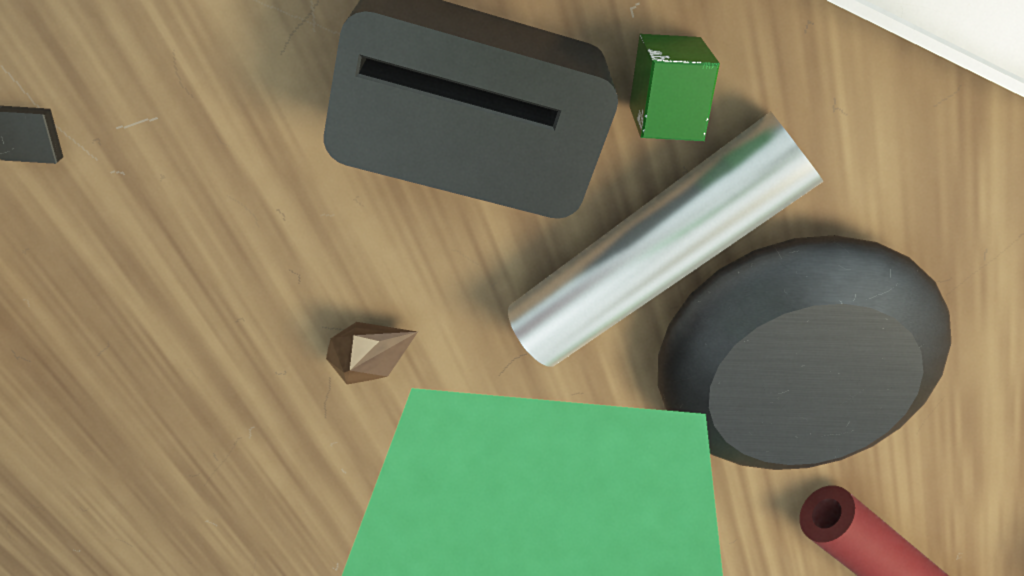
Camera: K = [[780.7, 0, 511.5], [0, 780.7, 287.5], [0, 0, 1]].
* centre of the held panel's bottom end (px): (555, 407)
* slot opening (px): (459, 93)
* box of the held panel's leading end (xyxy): [411, 387, 705, 427]
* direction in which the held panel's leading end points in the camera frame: [0.13, -0.54, 0.83]
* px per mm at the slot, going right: 4.1
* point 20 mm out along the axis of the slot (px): (454, 124)
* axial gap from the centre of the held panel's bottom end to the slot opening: 88.6 mm
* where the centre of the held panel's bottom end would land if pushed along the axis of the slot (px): (539, 176)
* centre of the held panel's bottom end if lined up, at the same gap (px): (425, 295)

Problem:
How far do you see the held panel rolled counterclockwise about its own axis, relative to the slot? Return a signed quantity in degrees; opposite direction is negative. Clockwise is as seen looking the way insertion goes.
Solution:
16

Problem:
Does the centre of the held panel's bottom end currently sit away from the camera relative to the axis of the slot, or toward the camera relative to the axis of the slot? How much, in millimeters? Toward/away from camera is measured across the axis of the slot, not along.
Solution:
away, 21.2 mm

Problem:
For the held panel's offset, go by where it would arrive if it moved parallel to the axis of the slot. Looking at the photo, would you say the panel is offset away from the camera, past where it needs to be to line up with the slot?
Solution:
Yes

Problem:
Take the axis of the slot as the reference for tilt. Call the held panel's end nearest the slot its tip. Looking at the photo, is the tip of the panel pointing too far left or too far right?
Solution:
It's pointing too far right.

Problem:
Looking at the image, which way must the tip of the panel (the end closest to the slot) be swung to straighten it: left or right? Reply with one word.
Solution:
left
